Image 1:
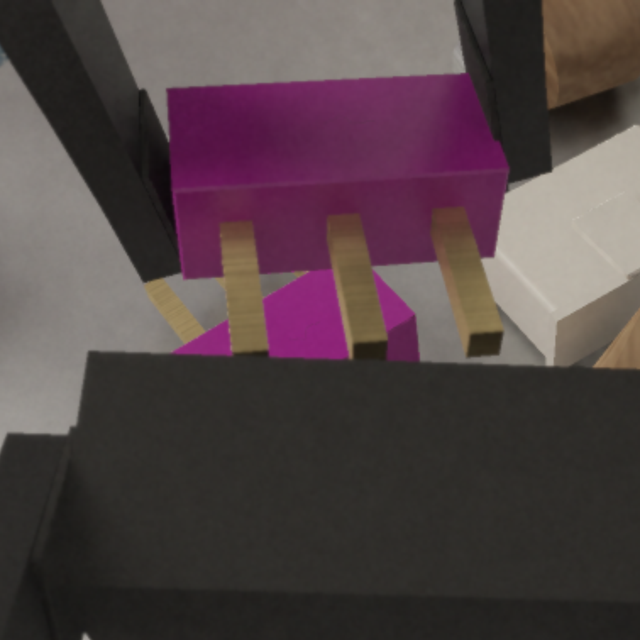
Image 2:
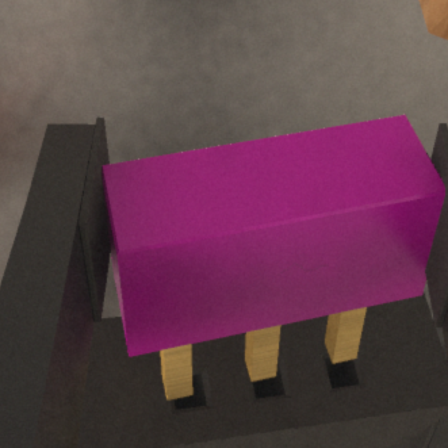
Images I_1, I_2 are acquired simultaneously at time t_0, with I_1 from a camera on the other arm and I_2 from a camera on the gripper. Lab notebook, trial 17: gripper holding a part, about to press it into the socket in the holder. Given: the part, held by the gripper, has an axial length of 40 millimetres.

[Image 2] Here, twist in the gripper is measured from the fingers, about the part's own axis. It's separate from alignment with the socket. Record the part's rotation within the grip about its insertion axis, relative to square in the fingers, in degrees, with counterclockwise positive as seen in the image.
+15°

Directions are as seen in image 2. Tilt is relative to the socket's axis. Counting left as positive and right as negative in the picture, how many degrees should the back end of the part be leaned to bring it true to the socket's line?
-12°

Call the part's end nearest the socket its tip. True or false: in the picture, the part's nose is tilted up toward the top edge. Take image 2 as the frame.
False

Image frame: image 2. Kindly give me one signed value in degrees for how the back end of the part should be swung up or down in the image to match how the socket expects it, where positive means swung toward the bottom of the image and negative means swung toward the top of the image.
+11°

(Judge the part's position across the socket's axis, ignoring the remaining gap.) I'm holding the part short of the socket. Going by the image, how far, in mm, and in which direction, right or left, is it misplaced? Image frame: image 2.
3 mm, left

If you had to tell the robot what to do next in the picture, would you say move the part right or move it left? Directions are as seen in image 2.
I'd say move it right.
